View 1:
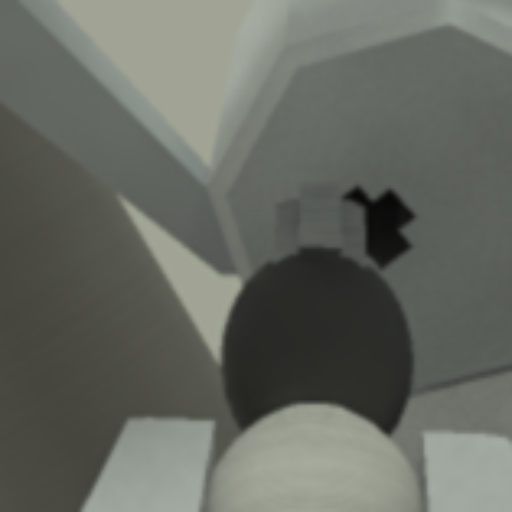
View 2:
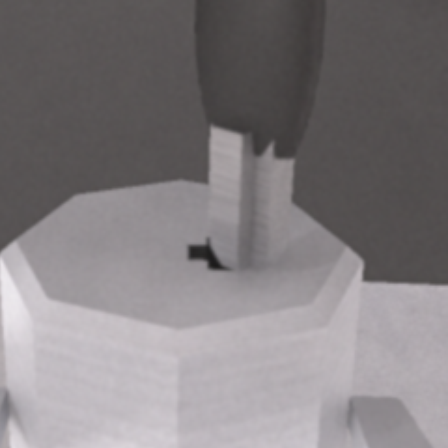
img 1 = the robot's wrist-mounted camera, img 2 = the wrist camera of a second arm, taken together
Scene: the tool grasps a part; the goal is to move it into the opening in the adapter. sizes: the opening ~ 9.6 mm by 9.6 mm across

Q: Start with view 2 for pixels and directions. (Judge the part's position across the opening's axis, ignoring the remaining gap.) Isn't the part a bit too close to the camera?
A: Yes

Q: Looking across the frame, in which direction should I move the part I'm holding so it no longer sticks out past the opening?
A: To the left.

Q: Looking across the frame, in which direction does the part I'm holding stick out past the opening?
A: To the right.
